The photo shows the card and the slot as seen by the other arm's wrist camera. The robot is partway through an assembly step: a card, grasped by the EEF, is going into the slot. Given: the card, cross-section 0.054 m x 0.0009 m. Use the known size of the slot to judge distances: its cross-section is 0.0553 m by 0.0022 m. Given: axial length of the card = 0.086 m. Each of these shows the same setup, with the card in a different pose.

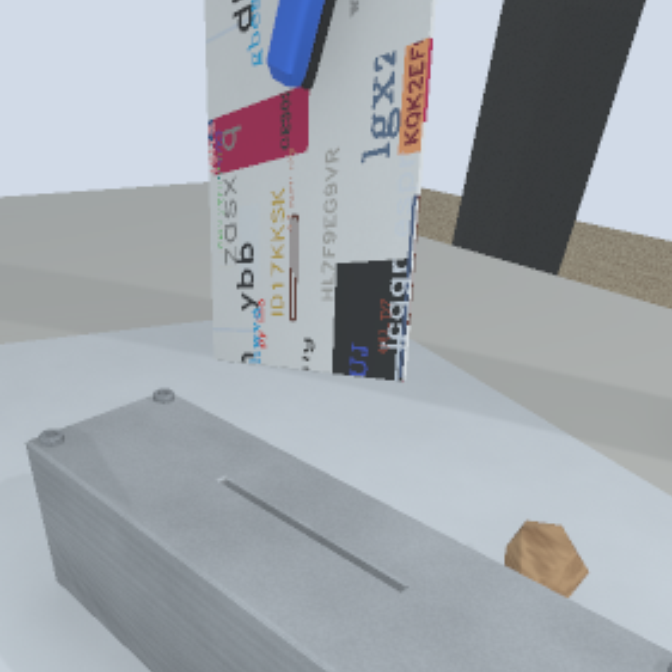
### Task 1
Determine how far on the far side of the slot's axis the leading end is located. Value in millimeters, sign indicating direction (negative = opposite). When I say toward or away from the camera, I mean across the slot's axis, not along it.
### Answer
5.0
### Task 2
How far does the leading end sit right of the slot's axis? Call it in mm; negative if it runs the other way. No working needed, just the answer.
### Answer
-4.8
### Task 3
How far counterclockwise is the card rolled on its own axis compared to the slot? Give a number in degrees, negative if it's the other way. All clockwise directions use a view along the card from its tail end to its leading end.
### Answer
-5
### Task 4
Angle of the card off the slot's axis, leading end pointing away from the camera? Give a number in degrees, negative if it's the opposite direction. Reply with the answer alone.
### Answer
-17
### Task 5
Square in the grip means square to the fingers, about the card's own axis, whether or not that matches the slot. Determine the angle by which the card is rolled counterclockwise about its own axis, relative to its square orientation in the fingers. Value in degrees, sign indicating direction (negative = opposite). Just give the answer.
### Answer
0
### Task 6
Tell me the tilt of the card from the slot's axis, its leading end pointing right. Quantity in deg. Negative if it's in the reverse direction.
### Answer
4
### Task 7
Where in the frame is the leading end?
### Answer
(294, 369)

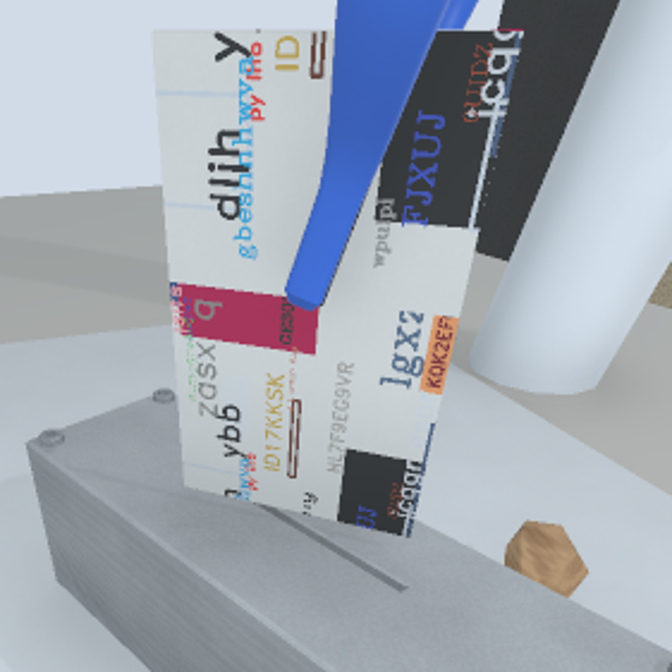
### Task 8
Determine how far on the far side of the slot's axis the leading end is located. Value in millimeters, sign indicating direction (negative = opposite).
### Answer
0.9
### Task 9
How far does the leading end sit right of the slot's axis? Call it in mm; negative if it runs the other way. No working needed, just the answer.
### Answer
-3.0
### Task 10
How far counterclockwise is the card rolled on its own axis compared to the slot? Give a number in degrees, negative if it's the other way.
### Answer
25
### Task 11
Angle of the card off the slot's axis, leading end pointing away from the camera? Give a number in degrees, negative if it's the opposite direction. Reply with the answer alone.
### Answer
1
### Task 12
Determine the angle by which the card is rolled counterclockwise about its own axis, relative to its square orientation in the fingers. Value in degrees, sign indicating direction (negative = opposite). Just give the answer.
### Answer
-2
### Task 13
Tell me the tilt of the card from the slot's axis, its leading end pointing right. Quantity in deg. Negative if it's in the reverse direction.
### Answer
1
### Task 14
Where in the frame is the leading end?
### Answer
(291, 510)

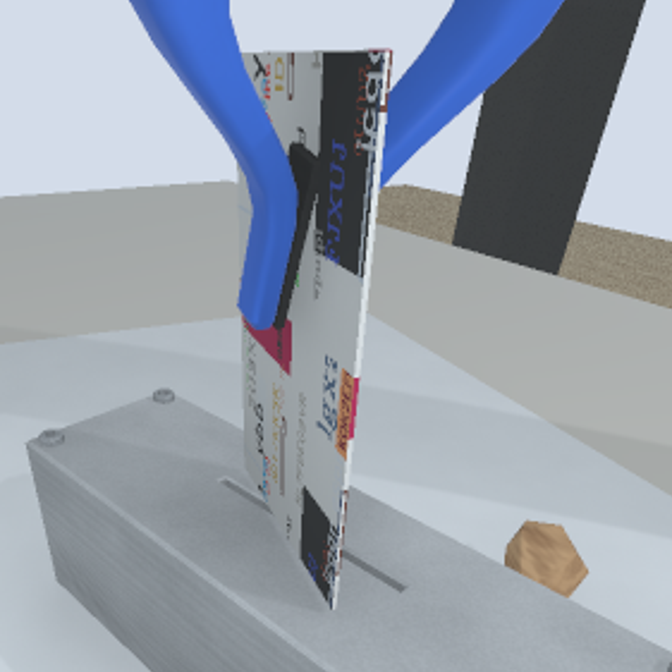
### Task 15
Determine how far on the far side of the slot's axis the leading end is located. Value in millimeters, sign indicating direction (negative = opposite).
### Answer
-3.0
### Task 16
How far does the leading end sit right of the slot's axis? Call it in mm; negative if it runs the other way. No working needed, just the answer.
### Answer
-4.4
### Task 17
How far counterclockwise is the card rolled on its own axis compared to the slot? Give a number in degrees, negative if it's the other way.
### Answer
-26
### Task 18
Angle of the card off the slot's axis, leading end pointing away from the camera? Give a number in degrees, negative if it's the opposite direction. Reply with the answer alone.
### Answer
1
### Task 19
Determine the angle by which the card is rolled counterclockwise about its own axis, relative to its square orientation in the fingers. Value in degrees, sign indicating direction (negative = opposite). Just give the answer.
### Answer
-12
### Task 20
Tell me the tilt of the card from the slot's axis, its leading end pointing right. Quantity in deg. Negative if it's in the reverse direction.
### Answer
2
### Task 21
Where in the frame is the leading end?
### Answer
(283, 528)

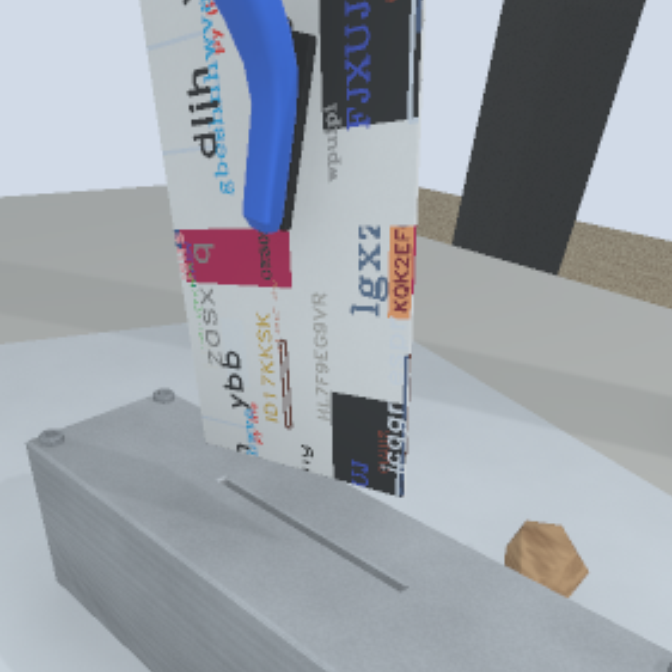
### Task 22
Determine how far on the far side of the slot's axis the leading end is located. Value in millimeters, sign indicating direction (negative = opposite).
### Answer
2.6
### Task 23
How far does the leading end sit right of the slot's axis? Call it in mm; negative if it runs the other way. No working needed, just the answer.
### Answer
-3.3
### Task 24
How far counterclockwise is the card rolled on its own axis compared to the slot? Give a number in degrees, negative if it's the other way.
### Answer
5
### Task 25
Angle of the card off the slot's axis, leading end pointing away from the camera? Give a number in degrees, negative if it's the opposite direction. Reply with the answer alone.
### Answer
-5
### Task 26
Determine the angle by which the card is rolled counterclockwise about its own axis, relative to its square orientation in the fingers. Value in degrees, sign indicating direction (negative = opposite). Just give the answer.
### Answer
5
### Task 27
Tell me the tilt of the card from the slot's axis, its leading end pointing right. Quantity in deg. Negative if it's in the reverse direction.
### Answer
8
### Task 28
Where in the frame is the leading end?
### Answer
(293, 466)

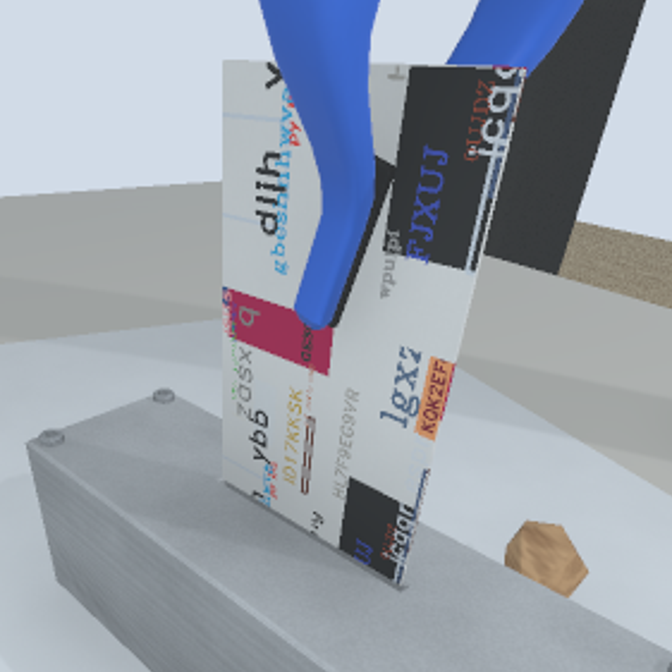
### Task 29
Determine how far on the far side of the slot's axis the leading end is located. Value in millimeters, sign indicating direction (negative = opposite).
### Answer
0.0
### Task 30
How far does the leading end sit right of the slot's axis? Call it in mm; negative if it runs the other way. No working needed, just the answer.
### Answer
0.0
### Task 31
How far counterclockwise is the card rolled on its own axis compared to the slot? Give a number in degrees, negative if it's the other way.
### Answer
0
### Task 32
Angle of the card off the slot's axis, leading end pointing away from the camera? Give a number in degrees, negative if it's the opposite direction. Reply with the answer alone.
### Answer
0
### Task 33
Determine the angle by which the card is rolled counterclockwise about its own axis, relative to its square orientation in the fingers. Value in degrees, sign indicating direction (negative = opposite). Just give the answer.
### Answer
0
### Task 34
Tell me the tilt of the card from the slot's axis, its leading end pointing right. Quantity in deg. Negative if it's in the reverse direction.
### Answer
0
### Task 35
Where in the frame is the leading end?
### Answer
(303, 526)

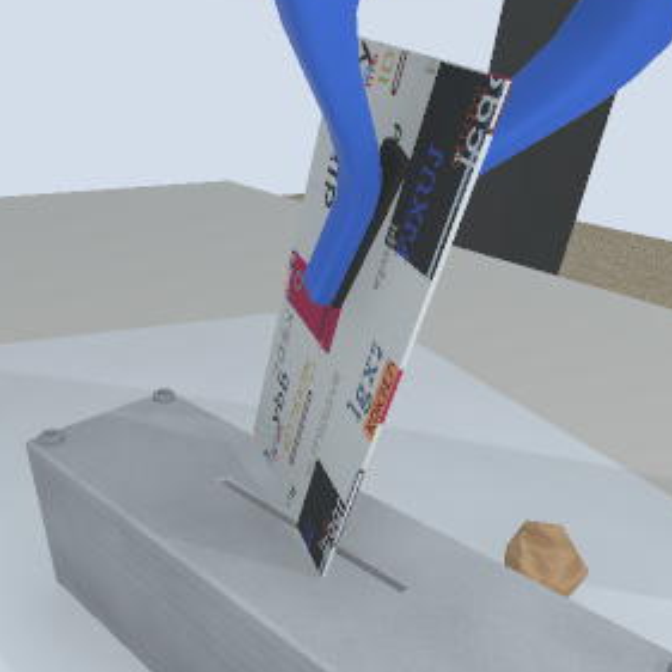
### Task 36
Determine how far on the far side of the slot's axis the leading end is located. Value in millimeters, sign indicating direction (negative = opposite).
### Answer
7.8
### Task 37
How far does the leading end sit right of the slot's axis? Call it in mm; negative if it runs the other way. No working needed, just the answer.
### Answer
-5.1
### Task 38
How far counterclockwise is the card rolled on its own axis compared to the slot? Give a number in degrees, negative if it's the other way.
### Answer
-29
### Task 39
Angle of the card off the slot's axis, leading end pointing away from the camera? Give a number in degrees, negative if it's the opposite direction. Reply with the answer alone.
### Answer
3
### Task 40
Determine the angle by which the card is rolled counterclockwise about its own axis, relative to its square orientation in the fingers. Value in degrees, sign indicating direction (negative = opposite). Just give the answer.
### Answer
-7
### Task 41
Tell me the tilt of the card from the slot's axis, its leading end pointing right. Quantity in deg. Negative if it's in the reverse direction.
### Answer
-9
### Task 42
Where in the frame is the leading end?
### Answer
(284, 495)

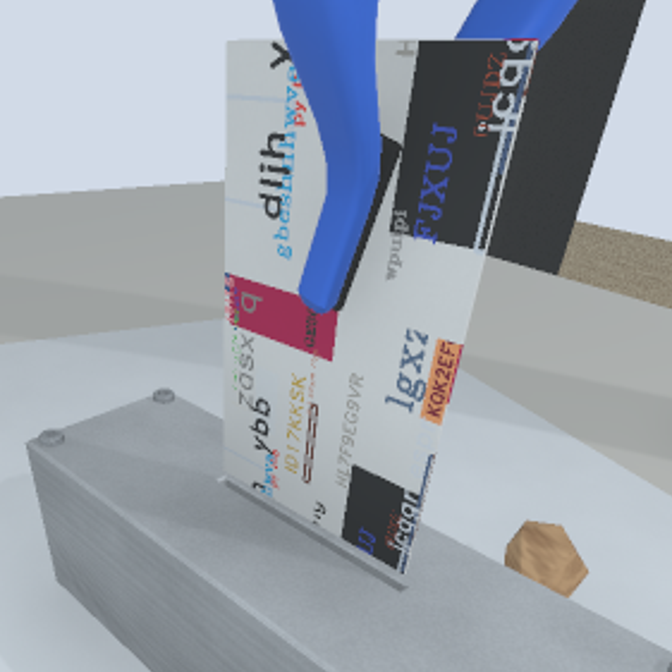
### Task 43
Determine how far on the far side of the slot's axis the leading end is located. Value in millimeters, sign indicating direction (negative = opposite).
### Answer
0.2
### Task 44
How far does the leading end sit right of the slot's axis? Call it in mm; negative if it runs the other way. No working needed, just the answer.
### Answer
0.2
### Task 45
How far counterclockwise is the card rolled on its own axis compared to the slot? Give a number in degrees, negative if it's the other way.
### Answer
1
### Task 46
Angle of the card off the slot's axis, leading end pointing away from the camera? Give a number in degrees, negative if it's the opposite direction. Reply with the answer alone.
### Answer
-1
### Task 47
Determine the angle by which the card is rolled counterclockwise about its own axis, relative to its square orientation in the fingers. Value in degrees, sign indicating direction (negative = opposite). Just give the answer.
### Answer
1
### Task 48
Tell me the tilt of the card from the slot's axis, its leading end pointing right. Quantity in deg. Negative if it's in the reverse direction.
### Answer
0
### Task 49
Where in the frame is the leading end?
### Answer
(304, 516)

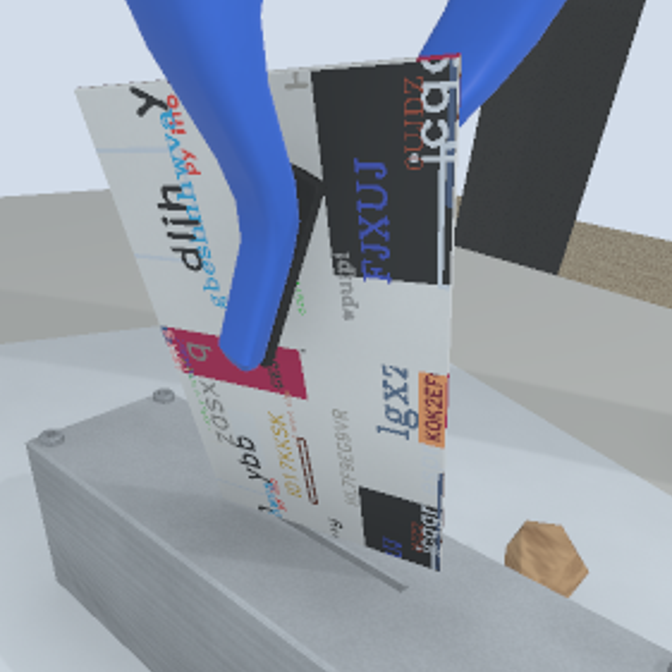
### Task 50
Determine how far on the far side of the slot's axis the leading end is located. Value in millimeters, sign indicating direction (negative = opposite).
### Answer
-4.5
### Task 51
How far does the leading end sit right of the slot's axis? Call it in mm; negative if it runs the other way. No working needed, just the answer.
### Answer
4.3
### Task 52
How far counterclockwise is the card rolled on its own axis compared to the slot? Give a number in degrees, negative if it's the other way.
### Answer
12
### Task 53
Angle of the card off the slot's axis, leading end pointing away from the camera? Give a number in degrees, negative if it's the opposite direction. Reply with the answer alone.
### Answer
14
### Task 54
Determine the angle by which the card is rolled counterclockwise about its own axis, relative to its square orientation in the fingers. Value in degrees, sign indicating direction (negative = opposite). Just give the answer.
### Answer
12
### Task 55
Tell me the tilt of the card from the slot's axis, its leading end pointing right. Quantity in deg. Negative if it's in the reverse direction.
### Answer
12
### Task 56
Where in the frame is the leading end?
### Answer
(321, 530)
